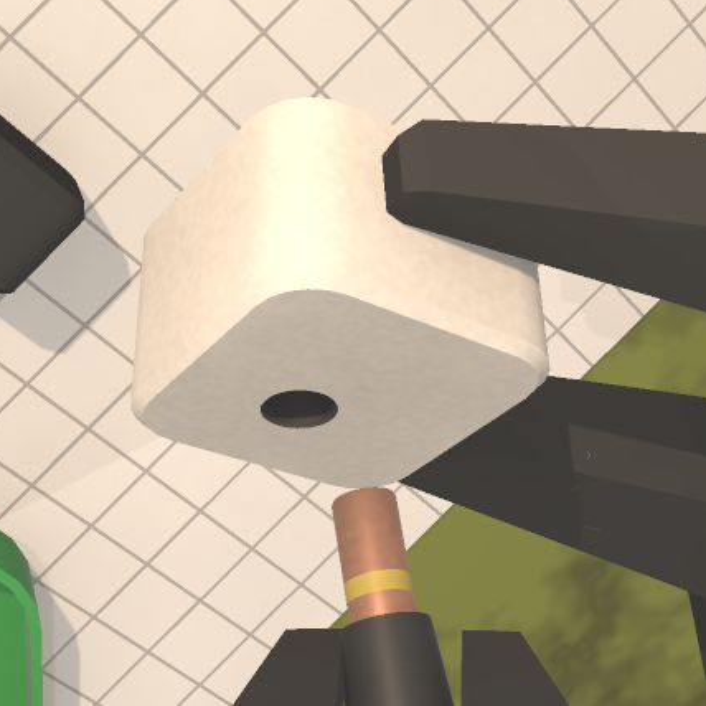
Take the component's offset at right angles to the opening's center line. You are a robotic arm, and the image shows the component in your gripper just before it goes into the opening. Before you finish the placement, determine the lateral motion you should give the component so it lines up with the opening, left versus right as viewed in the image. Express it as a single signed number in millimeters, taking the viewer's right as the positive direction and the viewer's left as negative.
-4.7 mm
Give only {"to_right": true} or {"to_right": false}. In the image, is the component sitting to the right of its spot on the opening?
{"to_right": true}
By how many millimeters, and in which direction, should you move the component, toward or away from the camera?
3.7 mm toward the camera
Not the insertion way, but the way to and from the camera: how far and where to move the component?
3.7 mm closer to the camera
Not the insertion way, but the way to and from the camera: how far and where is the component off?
3.7 mm too far from the camera
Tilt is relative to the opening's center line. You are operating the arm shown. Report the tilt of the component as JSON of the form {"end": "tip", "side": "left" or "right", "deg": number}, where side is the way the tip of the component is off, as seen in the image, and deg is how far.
{"end": "tip", "side": "left", "deg": 8}
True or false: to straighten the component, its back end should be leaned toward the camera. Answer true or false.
true
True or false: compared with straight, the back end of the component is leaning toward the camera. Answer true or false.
false
